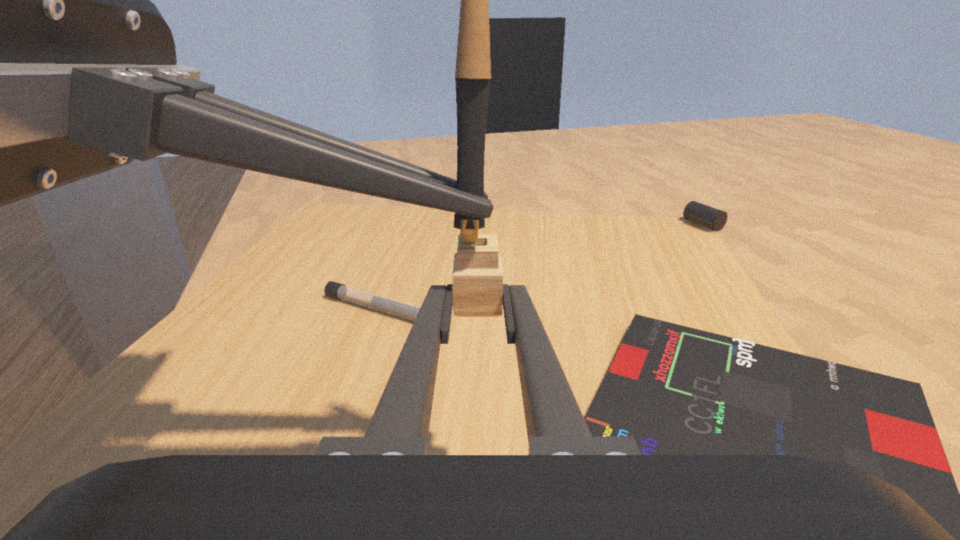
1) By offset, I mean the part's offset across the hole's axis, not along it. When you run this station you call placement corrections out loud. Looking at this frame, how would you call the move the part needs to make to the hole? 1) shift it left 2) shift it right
2

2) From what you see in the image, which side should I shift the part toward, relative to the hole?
The right

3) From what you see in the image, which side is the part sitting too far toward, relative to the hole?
The left

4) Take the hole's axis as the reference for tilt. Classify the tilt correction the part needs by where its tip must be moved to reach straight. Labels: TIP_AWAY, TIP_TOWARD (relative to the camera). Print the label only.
TIP_AWAY

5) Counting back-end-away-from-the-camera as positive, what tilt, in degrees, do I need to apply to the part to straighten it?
-4.2 degrees

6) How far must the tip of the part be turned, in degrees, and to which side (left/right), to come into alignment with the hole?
1.7 degrees, right

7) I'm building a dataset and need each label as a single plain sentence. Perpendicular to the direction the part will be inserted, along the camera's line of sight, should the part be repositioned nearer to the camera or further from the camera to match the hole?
It should be repositioned further from the camera.
